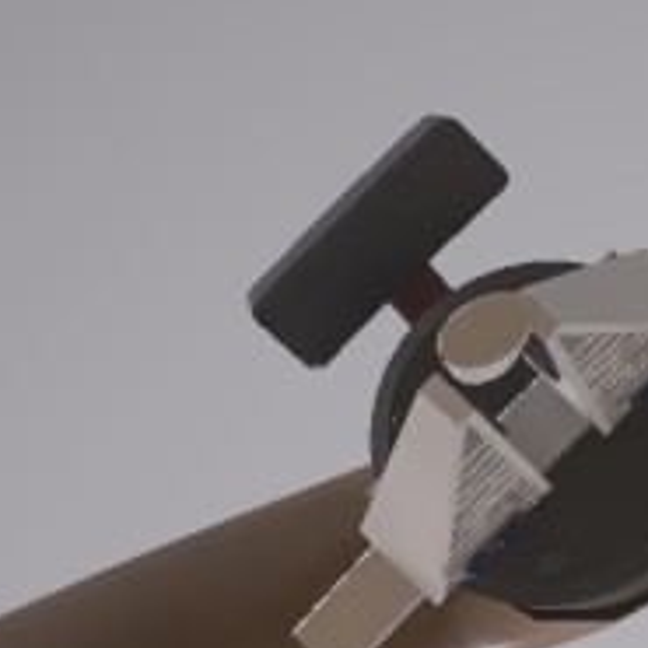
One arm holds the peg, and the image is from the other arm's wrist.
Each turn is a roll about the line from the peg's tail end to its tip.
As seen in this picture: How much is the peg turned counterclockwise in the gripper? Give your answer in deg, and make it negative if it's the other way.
-16

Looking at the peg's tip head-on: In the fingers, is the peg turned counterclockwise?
no

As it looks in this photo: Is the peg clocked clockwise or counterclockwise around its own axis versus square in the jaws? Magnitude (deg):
clockwise, 16°

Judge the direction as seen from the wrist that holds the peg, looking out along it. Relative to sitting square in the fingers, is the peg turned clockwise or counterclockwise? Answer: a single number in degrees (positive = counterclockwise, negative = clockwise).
16
